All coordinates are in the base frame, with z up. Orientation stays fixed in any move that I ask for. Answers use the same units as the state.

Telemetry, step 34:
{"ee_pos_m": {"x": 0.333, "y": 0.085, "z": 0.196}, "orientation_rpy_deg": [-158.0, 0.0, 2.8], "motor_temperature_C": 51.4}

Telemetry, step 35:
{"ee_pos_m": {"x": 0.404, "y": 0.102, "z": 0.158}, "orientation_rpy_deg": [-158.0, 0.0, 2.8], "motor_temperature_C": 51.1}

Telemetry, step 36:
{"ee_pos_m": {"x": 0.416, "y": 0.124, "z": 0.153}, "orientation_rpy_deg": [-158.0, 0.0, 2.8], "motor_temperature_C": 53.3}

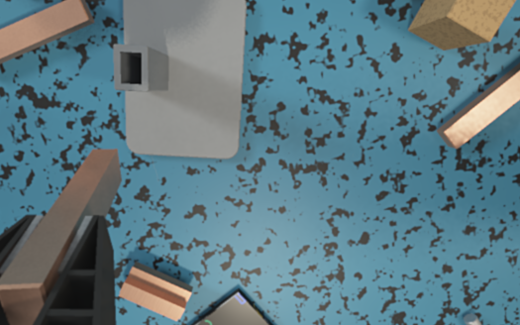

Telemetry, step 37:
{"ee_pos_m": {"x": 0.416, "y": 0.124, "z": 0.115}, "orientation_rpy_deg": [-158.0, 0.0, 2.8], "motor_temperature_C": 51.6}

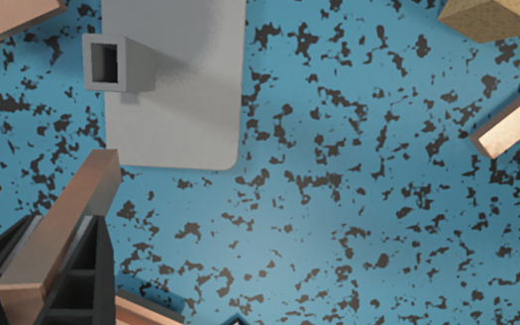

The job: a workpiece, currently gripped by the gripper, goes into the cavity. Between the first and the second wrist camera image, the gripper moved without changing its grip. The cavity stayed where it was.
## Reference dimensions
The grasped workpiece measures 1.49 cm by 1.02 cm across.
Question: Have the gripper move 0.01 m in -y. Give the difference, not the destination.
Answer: {"x": 0.000, "y": -0.010, "z": 0.000}

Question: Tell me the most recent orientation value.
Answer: [-158.0, 0.0, 2.8]
